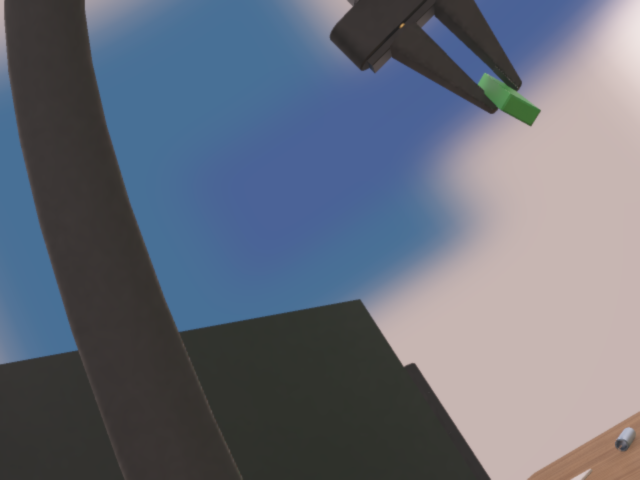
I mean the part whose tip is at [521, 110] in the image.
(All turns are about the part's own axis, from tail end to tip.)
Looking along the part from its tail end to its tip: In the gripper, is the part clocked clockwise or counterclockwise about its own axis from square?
clockwise
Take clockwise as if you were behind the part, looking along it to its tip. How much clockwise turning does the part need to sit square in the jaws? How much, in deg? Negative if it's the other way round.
-19
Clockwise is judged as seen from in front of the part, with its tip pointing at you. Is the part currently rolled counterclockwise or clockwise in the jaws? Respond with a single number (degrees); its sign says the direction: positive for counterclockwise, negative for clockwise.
19
